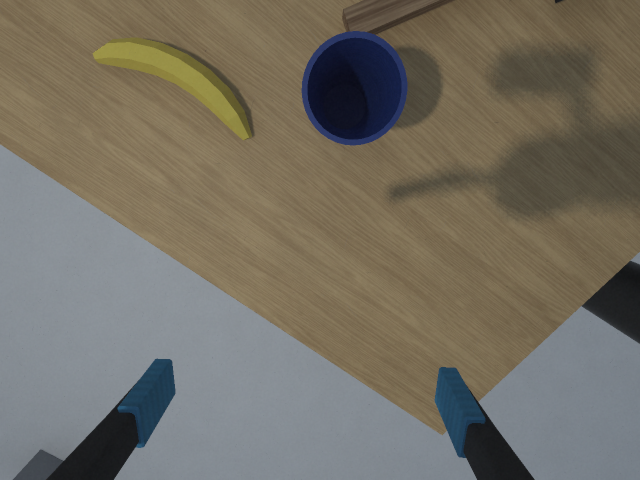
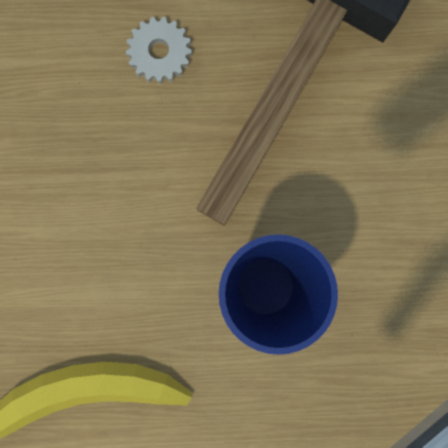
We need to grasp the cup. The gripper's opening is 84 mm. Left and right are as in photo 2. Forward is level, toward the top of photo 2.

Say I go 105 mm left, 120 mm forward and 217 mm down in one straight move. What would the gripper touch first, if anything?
The cup
